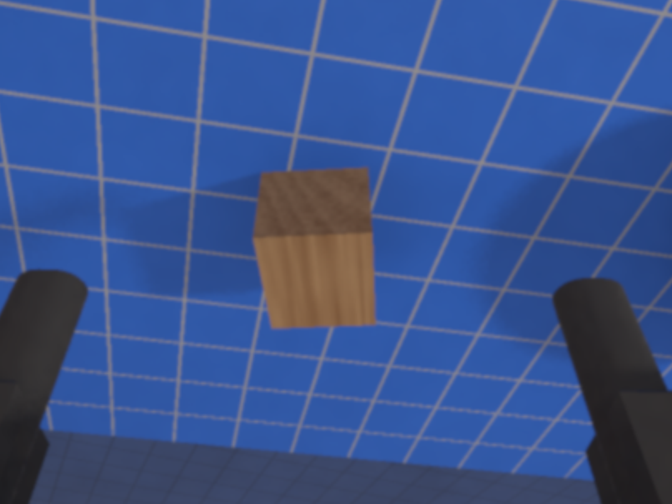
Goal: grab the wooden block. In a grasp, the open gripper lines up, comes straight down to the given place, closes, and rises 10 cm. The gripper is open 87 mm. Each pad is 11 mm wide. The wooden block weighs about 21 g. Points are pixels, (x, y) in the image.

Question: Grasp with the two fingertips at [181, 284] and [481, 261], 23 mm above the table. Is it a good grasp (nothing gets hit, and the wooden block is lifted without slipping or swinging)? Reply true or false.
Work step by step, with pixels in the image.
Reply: Way in: clear.
The fingers overlap it by 3 mm from their tips.
Width at the pads: 31 mm
Once gripped, the pads press on it head-on.
Weight: about 21 g
Center of mass: [319, 249], 1 mm horizontally from the middle of where it's gripped
The pads can hold that.
Answer: true
